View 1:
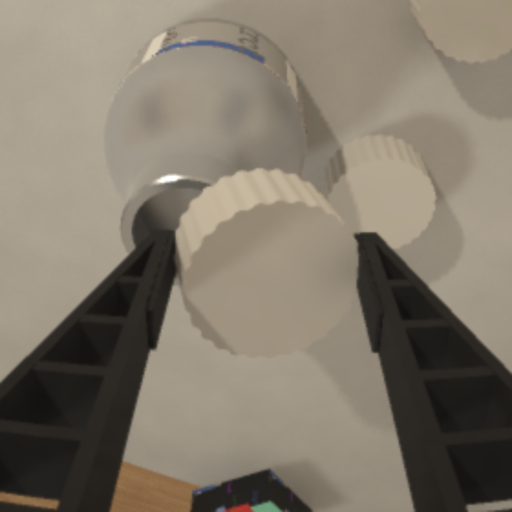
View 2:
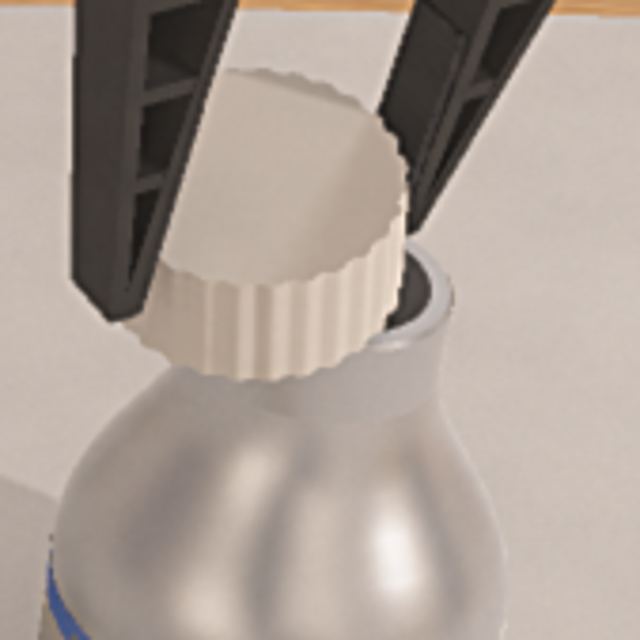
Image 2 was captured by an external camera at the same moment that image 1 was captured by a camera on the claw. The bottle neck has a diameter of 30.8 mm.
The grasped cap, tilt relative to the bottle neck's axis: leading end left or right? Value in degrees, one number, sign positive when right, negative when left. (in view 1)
-12.8

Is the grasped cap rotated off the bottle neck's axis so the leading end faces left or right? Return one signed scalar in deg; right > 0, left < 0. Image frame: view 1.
-12.8

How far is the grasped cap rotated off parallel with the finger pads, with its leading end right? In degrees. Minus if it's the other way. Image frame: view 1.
-13.8

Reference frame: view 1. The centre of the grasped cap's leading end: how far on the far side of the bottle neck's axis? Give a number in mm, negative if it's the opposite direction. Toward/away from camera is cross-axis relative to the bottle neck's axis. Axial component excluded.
-5

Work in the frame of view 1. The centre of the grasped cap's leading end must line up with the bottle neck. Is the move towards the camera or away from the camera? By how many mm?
5 mm away

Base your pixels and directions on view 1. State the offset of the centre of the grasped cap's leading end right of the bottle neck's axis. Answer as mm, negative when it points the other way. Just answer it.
15

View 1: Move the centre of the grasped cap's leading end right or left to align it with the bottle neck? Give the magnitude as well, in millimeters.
15 mm left

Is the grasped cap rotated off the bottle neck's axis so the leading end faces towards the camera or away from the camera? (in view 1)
away

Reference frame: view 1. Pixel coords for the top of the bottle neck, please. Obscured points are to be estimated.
(187,236)

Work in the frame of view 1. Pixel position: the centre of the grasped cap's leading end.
(256,245)

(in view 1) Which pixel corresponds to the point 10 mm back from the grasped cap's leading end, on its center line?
(267,268)

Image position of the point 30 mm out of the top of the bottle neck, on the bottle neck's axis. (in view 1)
(171,326)

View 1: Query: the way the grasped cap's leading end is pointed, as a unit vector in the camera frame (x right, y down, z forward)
[-0.25, -0.25, 0.94]

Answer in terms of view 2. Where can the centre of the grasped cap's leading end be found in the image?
(249,268)

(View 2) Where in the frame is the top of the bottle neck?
(326,275)

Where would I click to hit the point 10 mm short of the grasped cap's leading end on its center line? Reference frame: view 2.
(250,211)

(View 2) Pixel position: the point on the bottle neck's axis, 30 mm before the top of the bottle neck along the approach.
(362,65)

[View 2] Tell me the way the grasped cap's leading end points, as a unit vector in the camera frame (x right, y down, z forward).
[0.13, 0.73, 0.67]

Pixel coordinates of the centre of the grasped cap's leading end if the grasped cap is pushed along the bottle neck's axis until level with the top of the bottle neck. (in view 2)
(241,319)

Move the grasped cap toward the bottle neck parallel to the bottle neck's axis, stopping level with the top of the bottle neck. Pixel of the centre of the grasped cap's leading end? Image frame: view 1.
(256,226)
